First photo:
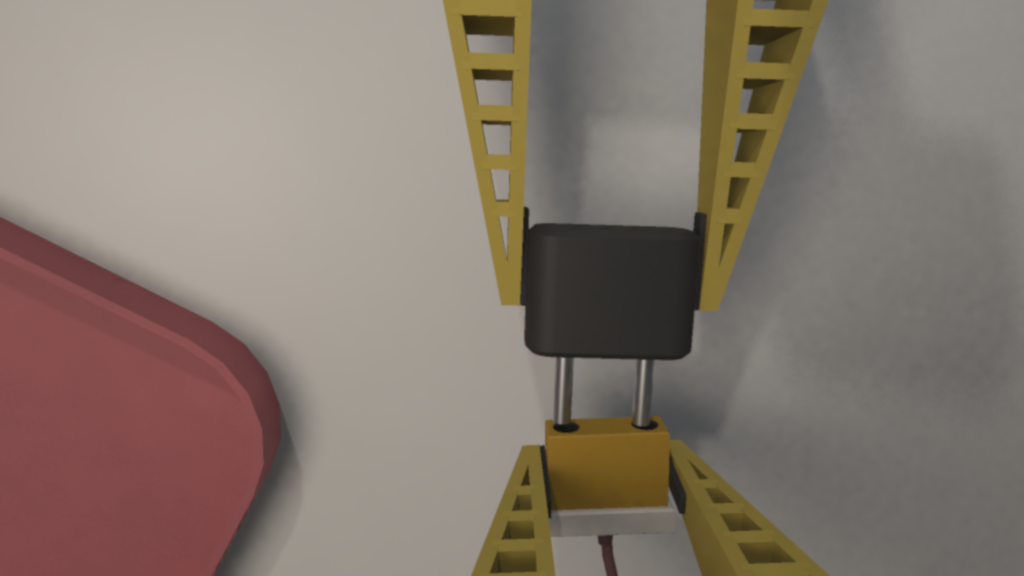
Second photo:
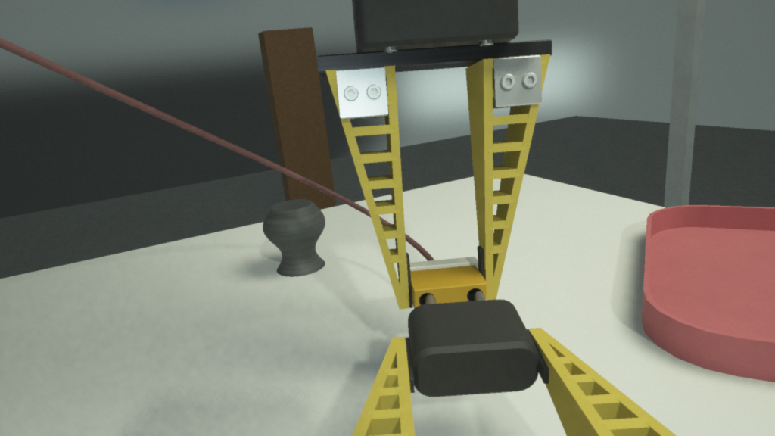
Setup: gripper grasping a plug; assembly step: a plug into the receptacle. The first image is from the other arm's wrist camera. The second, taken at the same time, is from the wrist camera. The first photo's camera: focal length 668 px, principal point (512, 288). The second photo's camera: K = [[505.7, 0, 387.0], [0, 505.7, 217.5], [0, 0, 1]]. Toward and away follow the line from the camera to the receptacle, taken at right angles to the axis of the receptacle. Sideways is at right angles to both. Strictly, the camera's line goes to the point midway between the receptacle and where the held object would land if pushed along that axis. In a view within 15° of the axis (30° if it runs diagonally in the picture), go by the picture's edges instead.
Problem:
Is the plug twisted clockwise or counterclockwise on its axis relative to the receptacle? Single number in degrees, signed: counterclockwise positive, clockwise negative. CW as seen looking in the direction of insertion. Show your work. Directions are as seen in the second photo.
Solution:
Across its tip, its midline runs from (424, 299) to (484, 295)
Matched to the receptacle, that would run from (424, 299) to (484, 295)
So it's rolled about 0°
=> 0
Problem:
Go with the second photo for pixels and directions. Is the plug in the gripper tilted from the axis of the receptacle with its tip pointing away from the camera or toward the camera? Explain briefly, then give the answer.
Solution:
Tip at (454, 297)
30 mm back along its center line: (467, 340)
If it were straight, that would be at (472, 336)
The difference has a component of 2.3 px away from the camera
At about 2.64 px/mm, that's 2.3 / 2.64 = 0.9 mm
Its back end leans asin(0.9 / 30) = 2° that way, so its tip points toward the camera
=> toward
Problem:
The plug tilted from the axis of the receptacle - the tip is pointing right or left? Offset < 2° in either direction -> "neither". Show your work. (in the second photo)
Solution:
Tip at (454, 297)
30 mm back along its center line: (467, 340)
If it were straight, that would be at (472, 336)
The difference has a component of 7.0 px left
At about 3.01 px/mm, that's 7.0 / 3.01 = 2.3 mm
Its back end leans asin(2.3 / 30) = 4° that way, so its tip points right
=> right
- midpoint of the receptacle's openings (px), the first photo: (605, 425)
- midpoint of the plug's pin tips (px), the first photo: (601, 423)
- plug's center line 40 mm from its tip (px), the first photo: (610, 258)
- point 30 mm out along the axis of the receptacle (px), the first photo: (605, 305)
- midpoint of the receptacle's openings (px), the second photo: (451, 298)
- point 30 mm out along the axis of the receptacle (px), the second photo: (468, 336)
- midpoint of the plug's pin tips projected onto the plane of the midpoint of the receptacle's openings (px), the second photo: (453, 296)
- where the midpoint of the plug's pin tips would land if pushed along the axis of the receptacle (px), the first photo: (601, 426)
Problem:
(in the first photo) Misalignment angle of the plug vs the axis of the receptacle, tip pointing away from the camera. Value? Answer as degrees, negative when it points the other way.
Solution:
-4
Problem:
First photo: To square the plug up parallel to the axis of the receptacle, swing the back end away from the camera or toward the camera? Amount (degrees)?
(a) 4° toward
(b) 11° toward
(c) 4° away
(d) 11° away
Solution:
a
